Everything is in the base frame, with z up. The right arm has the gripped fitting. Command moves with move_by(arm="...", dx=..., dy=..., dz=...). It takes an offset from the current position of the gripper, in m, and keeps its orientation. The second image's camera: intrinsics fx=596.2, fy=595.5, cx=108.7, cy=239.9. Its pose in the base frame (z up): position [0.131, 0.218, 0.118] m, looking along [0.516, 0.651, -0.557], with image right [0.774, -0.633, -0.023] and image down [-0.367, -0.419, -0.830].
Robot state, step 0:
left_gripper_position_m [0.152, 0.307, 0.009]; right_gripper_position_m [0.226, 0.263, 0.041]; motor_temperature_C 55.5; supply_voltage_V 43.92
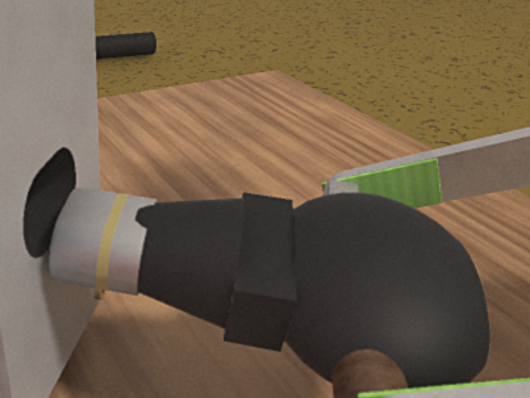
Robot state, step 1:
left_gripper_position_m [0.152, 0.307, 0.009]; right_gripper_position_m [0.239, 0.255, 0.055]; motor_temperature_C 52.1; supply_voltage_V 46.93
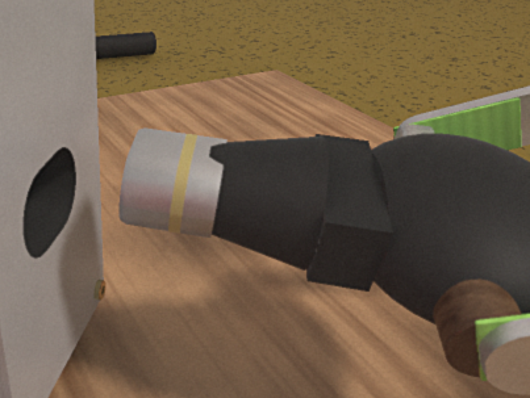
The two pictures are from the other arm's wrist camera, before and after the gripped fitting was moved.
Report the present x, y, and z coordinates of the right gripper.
[0.239, 0.255, 0.055]
